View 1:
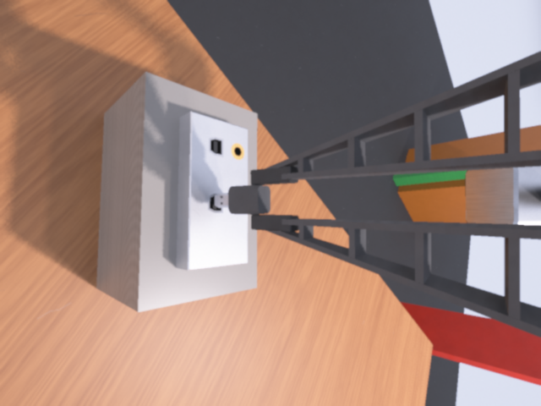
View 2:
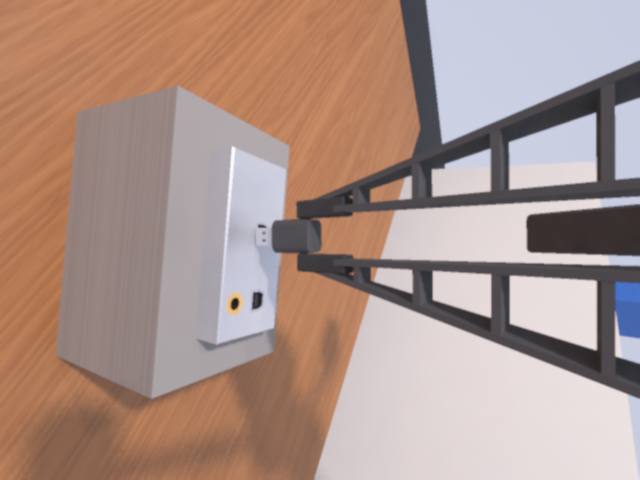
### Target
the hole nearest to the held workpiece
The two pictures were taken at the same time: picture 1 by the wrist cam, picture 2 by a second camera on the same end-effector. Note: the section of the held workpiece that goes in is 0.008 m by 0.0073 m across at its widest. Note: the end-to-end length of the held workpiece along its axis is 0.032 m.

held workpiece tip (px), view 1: (219, 200)
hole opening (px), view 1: (215, 203)
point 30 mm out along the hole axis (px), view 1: (250, 199)
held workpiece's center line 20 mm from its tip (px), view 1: (245, 199)
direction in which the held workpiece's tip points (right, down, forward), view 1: [-0.80, 0.00, 0.61]
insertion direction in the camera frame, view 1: [-0.70, 0.06, 0.71]
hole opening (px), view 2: (262, 233)
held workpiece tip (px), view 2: (261, 236)
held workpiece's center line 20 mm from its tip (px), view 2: (292, 236)
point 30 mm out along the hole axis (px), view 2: (316, 236)
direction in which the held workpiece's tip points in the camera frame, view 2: [-0.80, 0.00, 0.61]
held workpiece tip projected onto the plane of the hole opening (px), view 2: (259, 236)
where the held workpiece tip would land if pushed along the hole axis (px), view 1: (218, 200)
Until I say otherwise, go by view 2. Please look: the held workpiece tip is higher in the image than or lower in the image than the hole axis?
lower
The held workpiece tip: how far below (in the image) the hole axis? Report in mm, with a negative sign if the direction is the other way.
2
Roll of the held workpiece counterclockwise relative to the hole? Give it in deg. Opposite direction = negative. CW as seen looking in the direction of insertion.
4
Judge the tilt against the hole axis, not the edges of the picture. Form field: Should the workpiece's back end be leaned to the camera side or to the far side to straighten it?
The back end should be leaned 8° to the far side.
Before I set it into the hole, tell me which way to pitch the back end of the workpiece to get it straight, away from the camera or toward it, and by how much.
Away from the camera by 8°
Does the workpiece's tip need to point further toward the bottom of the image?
No
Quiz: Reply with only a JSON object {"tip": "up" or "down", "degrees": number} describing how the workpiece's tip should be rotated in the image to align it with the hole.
{"tip": "up", "degrees": 3}
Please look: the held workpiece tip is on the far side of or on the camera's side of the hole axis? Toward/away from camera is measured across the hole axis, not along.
camera's side
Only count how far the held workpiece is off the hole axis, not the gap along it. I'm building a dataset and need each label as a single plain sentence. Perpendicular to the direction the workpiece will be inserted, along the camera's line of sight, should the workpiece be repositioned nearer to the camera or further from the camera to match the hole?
It should be repositioned further from the camera.
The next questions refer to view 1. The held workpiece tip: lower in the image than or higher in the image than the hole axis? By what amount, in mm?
1 mm higher
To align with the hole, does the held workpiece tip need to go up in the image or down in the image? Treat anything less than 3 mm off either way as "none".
none
